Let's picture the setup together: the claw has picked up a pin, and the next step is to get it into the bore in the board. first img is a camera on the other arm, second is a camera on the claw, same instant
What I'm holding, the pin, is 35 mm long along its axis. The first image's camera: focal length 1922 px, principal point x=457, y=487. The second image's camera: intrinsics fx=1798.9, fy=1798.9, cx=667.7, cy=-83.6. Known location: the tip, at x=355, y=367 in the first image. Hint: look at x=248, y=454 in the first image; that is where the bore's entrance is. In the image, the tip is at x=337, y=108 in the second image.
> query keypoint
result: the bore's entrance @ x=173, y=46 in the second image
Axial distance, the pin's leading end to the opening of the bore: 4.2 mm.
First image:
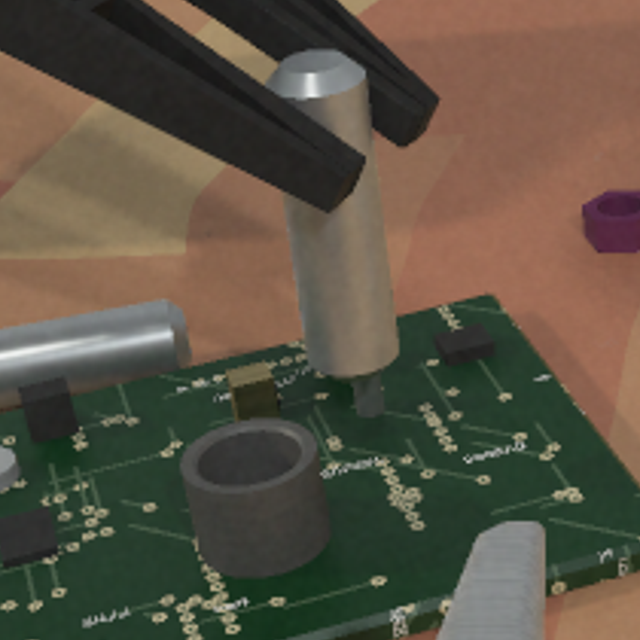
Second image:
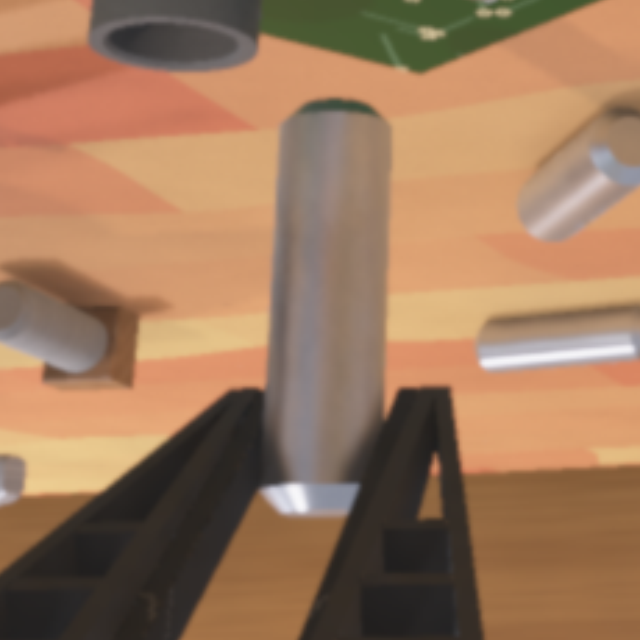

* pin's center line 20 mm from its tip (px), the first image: x=332, y=199
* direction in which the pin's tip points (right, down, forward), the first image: [0.09, 0.83, 0.54]
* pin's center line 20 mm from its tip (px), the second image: x=327, y=331
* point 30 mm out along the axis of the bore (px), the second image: x=140, y=392
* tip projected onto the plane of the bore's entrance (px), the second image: x=339, y=64
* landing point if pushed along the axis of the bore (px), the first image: x=360, y=400
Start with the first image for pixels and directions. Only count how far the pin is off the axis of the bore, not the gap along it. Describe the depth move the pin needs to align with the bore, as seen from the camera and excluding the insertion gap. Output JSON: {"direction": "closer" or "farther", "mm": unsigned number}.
{"direction": "closer", "mm": 7.3}
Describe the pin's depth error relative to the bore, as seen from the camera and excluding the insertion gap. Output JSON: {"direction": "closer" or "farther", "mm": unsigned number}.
{"direction": "farther", "mm": 7.3}
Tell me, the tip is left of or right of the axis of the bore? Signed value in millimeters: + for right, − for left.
12.9
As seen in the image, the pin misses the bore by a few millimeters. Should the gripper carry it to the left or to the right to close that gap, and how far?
To the left, 12.9 mm
